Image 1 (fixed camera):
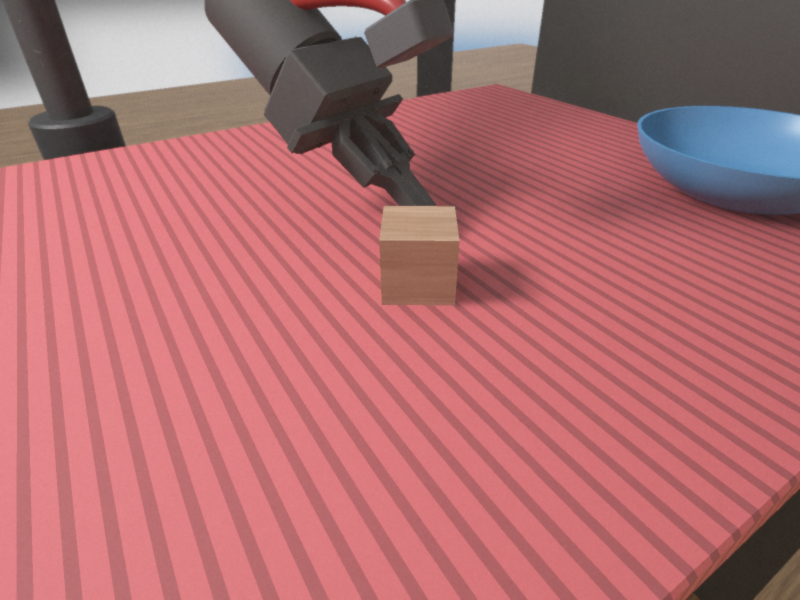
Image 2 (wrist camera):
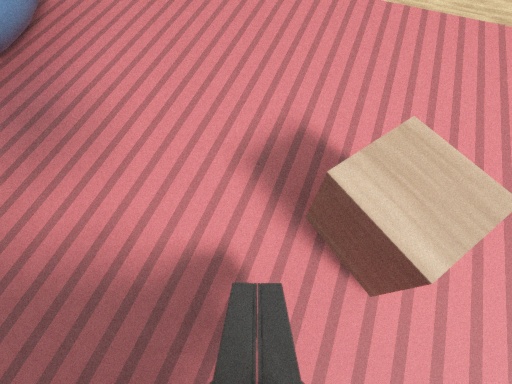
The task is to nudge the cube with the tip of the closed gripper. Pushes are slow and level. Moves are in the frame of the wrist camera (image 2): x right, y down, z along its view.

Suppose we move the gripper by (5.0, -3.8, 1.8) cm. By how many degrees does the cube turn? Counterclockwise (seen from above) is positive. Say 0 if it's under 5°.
-25

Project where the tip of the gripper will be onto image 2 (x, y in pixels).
(371, 193)
